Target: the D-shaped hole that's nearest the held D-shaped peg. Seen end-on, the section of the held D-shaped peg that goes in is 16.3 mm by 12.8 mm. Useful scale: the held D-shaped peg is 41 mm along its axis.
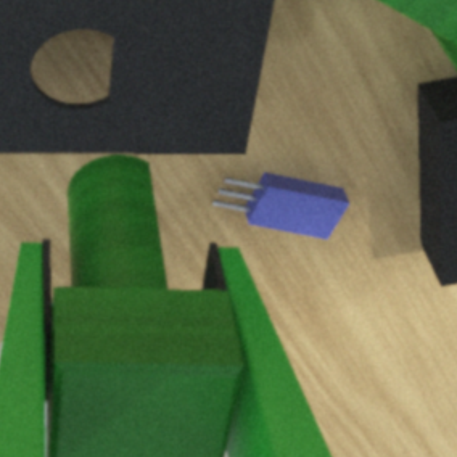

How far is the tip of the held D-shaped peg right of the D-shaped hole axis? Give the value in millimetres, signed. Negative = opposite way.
3.4

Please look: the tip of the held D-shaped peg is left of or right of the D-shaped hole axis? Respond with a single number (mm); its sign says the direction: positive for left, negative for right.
-3.4

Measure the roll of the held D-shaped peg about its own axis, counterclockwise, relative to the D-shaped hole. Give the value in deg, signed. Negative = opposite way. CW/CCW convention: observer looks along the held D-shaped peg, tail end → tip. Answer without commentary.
0.0

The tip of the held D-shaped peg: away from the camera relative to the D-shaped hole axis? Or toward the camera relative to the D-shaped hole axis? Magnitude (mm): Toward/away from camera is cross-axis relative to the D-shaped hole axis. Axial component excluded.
away, 5.3 mm

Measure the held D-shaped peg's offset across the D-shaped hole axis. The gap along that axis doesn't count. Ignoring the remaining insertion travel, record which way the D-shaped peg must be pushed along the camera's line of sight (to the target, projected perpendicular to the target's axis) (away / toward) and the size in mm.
Toward, 5.3 mm
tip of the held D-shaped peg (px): [116, 192]
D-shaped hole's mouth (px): [80, 70]
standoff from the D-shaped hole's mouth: 25.7 mm
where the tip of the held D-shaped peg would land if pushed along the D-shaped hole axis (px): [102, 90]
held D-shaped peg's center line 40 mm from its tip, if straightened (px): [150, 425]
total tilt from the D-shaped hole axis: 2.1 degrees
